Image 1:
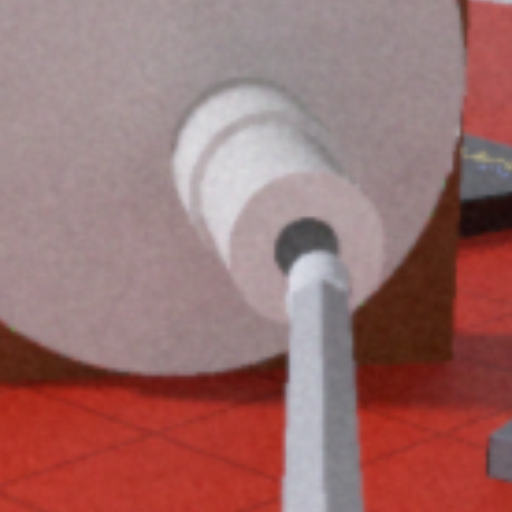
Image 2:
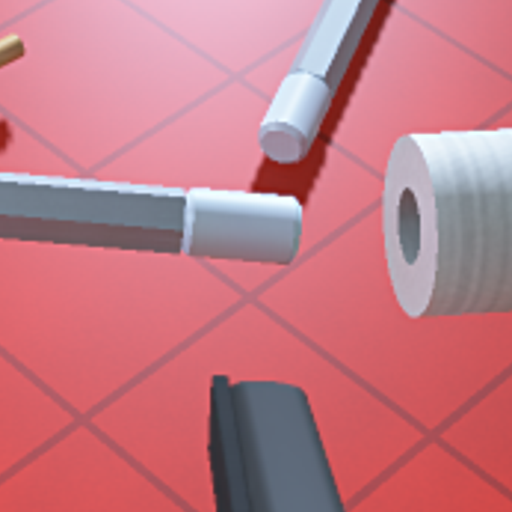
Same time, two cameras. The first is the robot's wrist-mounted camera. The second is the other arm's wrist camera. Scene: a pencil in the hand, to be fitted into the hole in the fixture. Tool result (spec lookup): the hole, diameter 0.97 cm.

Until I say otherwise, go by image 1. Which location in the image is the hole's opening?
(306, 250)
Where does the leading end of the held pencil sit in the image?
(320, 280)
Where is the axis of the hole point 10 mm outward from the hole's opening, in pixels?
(319, 269)
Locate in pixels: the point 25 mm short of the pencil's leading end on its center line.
(320, 331)
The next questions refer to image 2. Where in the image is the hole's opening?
(409, 226)
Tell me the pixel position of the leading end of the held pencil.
(297, 231)
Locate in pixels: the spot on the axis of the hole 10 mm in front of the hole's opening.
(331, 230)
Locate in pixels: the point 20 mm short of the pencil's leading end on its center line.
(139, 217)
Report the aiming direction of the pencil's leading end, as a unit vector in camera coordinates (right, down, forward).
[1.00, 0.09, 0.00]
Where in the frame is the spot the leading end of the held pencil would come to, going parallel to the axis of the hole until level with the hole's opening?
(407, 225)
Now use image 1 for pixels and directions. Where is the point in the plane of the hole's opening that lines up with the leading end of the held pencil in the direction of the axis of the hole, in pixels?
(302, 253)
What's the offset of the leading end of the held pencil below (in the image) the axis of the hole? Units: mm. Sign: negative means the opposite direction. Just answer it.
0.5
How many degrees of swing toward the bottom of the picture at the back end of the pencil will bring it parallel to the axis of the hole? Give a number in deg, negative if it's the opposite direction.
2
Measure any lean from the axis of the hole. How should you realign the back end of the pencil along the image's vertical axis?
Tilt it down
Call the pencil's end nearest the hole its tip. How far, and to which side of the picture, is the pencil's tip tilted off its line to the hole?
10° to the right
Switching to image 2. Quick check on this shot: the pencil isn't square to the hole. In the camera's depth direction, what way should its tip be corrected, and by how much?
Away from the camera, 6°
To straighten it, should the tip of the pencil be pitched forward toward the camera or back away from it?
The tip should be pitched back away from the camera.
